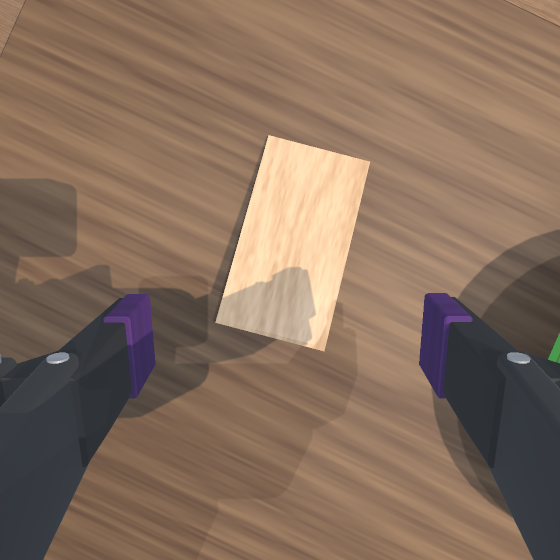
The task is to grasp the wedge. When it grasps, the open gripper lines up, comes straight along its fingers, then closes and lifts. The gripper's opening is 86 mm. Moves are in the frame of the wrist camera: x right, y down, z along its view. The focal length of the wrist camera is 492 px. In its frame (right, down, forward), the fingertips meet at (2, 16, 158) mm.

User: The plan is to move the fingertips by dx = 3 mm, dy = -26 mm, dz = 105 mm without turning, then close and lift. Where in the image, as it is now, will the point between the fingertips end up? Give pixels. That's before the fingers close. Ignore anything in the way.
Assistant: (288, 261)

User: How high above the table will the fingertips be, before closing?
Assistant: 12 mm

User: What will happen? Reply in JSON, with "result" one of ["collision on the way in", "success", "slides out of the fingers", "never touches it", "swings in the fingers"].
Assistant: {"result": "success"}
